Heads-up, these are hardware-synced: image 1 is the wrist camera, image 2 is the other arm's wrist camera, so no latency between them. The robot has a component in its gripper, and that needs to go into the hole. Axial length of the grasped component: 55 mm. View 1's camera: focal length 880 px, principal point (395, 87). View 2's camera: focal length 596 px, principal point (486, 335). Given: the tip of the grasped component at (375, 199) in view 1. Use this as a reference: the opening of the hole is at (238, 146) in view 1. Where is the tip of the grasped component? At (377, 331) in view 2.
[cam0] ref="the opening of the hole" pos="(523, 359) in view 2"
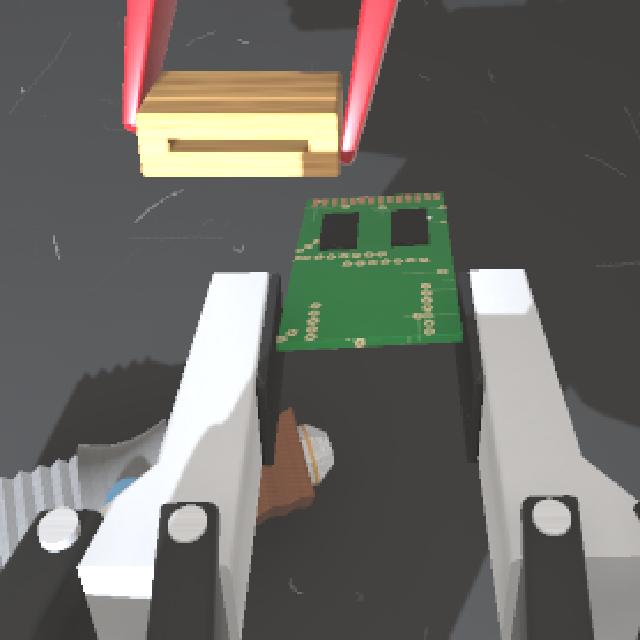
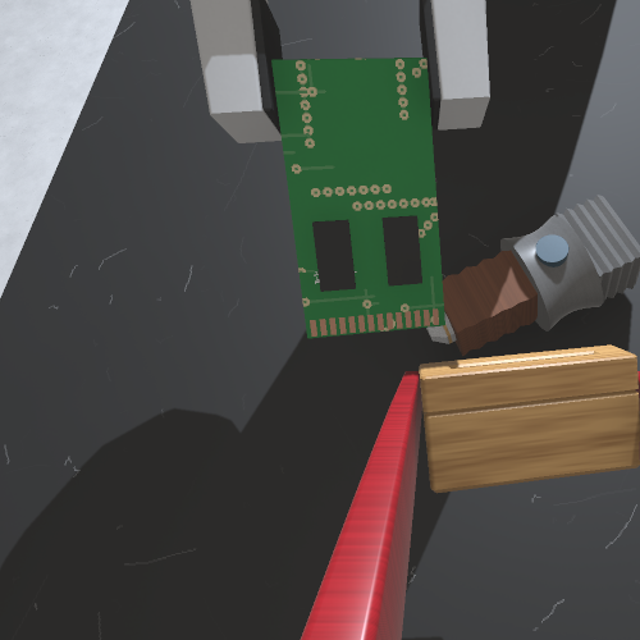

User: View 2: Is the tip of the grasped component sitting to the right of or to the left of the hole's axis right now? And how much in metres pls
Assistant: Left, 0.031 m
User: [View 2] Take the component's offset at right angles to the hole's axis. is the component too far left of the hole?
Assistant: yes
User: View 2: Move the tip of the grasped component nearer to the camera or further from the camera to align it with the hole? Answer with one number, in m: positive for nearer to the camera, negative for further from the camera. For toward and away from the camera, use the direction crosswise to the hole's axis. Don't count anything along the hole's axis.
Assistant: 0.007
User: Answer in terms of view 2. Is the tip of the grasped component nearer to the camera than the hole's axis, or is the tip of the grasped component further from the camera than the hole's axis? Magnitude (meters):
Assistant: Further, 0.007 m
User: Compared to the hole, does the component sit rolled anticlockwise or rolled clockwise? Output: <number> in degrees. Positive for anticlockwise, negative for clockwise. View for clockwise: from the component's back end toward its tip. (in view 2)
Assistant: 4
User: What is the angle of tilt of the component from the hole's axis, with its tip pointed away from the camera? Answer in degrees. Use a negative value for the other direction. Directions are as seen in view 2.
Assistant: 7
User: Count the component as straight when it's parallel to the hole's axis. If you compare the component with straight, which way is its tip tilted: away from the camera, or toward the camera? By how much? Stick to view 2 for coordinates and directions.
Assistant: Away from the camera, 7 degrees
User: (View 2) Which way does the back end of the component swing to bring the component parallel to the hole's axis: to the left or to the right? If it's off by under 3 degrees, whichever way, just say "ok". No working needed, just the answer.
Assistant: ok
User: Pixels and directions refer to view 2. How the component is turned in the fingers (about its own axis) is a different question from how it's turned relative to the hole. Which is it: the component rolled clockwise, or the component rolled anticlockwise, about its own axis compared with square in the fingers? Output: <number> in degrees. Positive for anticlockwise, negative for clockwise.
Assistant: 3
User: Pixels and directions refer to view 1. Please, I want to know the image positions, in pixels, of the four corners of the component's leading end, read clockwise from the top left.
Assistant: (307, 199), (442, 192), (443, 198), (307, 206)
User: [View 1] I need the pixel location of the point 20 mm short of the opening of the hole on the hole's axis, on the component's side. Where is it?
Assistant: (224, 194)
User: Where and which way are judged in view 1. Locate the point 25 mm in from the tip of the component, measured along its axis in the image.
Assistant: (373, 253)
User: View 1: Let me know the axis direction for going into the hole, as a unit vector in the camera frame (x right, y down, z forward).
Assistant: [-0.02, -0.41, 0.91]
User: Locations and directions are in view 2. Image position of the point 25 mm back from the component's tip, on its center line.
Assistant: (366, 214)
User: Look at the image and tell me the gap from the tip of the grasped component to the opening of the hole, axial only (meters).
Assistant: 0.008 m
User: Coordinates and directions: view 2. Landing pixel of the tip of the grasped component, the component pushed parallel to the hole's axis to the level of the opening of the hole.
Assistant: (381, 367)
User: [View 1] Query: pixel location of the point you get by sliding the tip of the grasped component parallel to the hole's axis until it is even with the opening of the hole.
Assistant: (375, 180)
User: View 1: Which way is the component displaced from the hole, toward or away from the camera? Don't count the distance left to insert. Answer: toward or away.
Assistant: away
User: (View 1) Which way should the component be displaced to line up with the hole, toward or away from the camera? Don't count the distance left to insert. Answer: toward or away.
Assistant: toward
